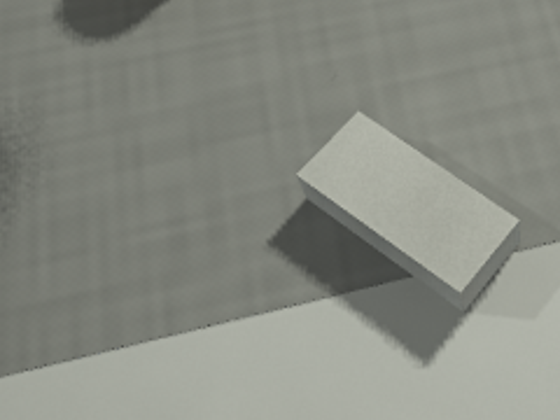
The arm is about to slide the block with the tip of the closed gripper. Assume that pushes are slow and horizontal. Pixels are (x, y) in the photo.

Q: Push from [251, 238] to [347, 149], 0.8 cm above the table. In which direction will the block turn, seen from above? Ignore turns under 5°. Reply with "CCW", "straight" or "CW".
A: CW
